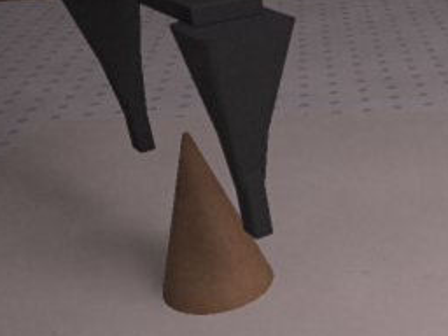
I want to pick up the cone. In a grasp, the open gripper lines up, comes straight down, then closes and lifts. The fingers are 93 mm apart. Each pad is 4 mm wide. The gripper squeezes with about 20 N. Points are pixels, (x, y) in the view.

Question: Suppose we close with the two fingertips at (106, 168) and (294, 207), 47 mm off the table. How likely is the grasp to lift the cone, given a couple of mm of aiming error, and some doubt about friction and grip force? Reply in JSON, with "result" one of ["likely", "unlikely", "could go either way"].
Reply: {"result": "likely"}
